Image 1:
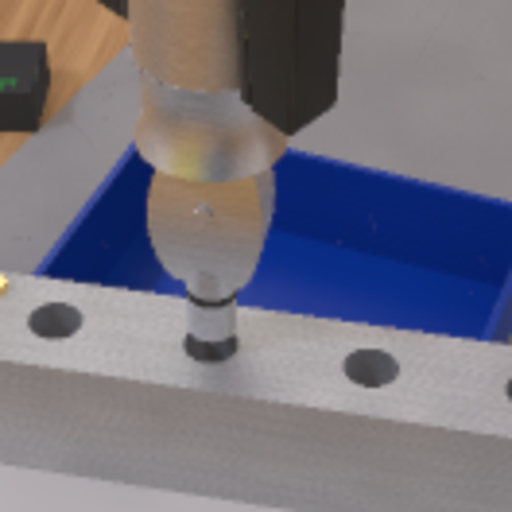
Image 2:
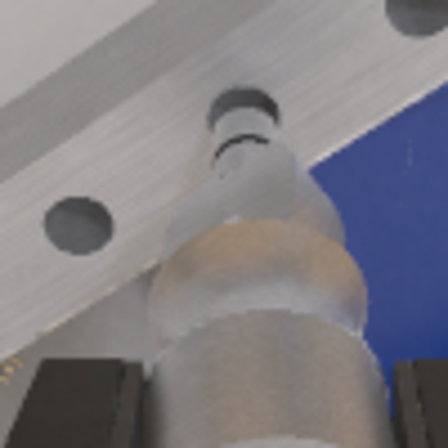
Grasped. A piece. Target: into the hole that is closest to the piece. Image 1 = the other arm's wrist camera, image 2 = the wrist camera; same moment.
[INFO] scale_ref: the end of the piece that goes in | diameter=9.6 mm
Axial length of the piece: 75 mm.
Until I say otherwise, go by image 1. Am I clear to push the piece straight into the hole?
Yes. It's lined up and straight, so slide it straight in.
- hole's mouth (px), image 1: (211, 343)
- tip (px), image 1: (211, 326)
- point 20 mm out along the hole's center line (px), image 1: (209, 260)
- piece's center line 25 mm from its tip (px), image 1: (211, 217)
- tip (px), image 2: (245, 134)
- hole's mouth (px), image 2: (243, 119)
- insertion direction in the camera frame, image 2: [-0.07, -0.49, 0.87]
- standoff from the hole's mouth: 4 mm
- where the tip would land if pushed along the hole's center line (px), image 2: (243, 120)
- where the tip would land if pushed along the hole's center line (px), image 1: (212, 343)
